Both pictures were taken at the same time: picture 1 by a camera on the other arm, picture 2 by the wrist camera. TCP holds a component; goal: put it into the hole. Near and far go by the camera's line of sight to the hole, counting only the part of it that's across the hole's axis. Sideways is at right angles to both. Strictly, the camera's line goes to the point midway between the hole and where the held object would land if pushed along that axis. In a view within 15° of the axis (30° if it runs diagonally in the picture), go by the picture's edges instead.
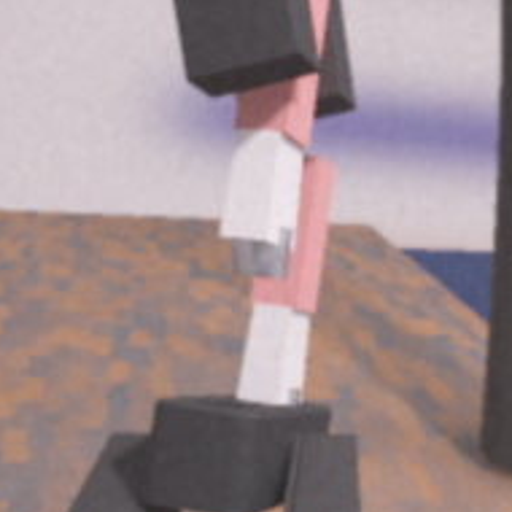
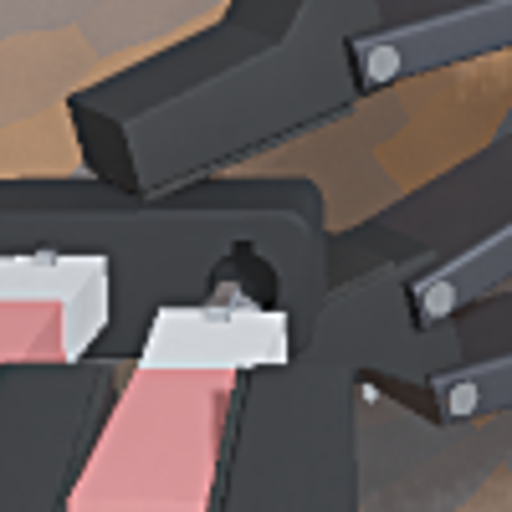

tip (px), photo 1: (253, 276)
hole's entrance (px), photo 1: (222, 404)
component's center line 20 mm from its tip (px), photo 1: (269, 154)
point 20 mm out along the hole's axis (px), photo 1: (241, 281)
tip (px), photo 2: (231, 327)
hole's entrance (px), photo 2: (243, 287)
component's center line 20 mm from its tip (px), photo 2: (200, 402)
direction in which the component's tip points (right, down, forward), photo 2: [0.03, -0.19, 0.98]
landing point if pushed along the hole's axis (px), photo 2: (256, 266)
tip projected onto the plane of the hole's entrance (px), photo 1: (233, 406)
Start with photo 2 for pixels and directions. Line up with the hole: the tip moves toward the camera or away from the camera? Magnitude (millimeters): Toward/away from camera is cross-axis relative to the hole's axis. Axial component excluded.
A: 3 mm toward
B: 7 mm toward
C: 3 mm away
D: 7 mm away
C
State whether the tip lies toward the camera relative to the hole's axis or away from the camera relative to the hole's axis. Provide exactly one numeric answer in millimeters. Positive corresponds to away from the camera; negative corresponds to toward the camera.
-3
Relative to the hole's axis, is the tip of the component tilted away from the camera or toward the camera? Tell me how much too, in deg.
1.1° toward
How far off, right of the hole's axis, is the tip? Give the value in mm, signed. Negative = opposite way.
0
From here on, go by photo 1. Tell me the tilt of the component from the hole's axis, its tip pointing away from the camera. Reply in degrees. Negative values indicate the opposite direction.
-0.6
